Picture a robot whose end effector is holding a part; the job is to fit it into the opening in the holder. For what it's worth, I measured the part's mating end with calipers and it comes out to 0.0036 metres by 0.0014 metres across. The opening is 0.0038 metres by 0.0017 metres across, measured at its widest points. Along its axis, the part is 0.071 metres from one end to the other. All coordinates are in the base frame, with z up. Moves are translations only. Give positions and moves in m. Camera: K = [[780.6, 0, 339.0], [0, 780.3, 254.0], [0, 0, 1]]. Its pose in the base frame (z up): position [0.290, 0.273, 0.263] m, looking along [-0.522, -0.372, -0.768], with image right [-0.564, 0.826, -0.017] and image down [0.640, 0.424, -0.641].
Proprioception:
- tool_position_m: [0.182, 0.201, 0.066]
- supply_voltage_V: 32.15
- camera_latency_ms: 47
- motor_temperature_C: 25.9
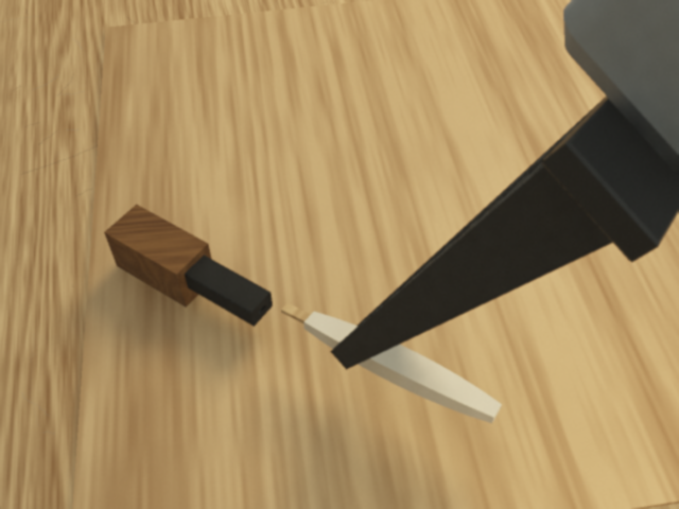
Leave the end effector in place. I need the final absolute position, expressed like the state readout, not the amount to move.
[0.182, 0.201, 0.066]

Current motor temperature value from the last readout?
25.9 C
